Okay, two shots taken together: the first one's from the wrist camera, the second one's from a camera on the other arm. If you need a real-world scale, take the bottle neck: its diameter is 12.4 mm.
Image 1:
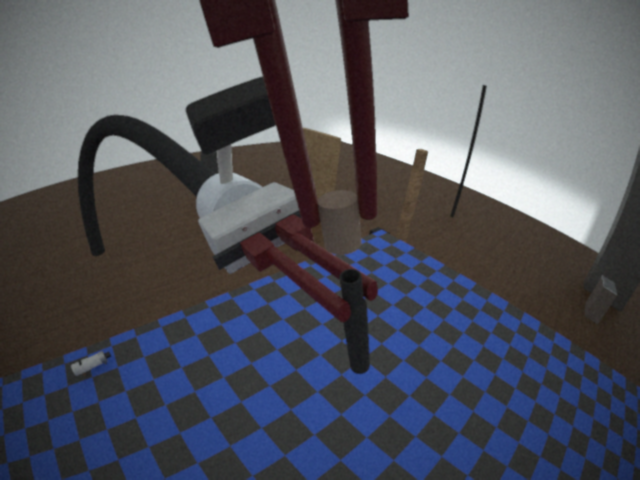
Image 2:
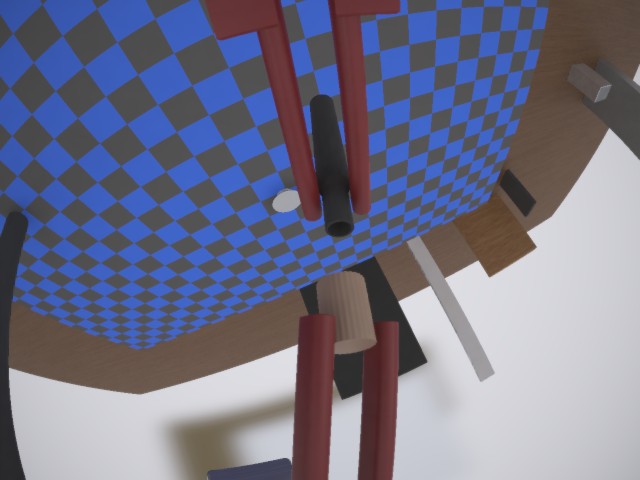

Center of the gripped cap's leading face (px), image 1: (343, 243)
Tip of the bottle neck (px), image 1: (350, 276)
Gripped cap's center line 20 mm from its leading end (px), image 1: (338, 208)
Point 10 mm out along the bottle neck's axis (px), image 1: (348, 263)
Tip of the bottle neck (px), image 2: (339, 229)
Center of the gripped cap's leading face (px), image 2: (340, 283)
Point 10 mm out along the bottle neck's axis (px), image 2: (342, 249)
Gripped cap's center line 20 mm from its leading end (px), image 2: (348, 333)
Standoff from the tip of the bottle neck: 24.8 mm
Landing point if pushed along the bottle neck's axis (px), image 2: (334, 230)
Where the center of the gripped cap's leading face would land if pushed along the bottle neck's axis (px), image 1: (347, 279)
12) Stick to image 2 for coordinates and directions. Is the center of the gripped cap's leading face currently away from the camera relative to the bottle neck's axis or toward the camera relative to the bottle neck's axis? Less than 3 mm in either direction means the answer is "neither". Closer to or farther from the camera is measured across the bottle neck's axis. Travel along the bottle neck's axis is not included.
neither
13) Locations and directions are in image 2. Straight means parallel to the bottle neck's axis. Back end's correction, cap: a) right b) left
b
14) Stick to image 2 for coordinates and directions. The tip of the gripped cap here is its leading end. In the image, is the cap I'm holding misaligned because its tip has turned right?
No
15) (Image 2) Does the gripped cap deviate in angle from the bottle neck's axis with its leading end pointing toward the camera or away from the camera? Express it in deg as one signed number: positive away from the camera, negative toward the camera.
2
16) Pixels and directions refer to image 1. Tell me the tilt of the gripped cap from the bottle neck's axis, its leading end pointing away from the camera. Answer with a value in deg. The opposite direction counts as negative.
-3
